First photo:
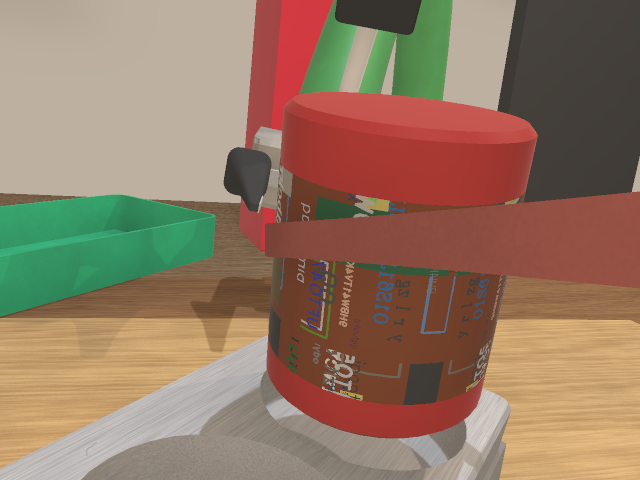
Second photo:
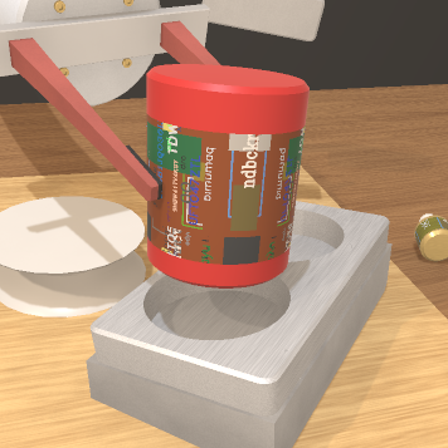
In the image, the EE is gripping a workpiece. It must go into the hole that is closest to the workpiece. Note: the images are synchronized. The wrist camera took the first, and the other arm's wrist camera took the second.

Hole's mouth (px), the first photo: (363, 400)
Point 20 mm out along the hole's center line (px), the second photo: (214, 256)
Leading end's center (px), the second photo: (218, 259)
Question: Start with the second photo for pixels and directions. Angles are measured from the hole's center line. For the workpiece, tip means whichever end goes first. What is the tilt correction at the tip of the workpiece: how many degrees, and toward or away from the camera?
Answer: 4° away from the camera
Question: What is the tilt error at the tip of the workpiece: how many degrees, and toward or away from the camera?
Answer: 4° toward the camera
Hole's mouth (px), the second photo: (217, 297)
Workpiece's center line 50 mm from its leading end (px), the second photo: (225, 141)
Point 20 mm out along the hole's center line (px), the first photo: (377, 341)
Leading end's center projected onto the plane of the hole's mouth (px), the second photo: (219, 287)
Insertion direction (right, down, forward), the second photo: [0.02, 0.83, 0.56]
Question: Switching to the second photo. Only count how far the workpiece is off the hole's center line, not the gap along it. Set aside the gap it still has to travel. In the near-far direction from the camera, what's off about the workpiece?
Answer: It's too far from the camera.
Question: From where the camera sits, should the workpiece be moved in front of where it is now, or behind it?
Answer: in front
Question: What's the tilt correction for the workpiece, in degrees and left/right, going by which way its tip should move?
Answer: 6° right
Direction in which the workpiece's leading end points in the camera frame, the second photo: [-0.08, 0.87, 0.49]
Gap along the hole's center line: 14.1 mm
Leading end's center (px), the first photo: (371, 372)
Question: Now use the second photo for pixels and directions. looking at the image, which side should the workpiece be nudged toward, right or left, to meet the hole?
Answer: left
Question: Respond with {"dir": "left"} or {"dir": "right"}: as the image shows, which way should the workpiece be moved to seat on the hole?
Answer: {"dir": "left"}
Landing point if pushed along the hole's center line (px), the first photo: (361, 415)
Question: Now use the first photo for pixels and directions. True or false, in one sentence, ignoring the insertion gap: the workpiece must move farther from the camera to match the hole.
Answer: True, it must move farther from the camera.
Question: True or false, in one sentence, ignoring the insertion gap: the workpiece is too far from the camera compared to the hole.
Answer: False, it is not too far from the camera.
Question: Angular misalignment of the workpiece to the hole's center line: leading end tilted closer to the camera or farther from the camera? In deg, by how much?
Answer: Farther, 6°
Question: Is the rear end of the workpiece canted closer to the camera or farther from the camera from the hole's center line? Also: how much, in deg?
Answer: Closer, 6°
